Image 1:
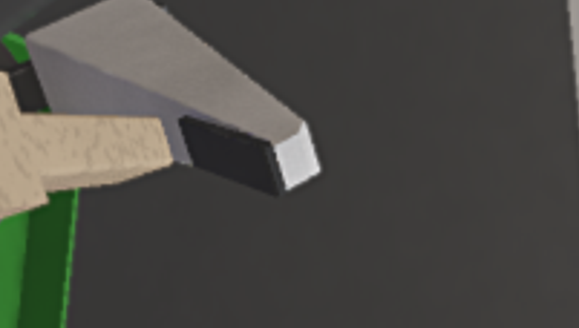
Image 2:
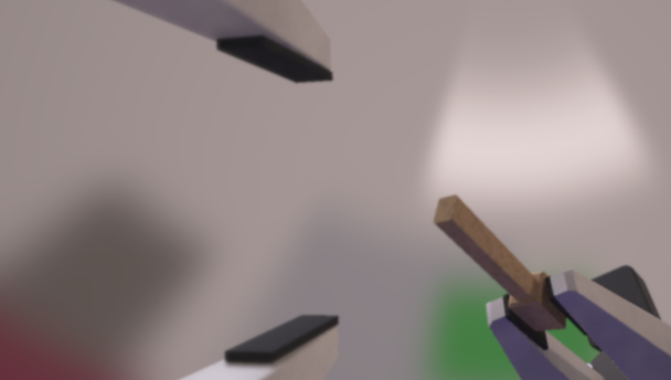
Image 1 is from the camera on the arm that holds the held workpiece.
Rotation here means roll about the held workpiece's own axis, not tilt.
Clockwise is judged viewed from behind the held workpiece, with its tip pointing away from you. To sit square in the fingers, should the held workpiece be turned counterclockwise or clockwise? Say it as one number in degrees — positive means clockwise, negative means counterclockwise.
17
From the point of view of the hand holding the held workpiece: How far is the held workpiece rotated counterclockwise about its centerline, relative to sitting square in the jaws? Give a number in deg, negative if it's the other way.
17
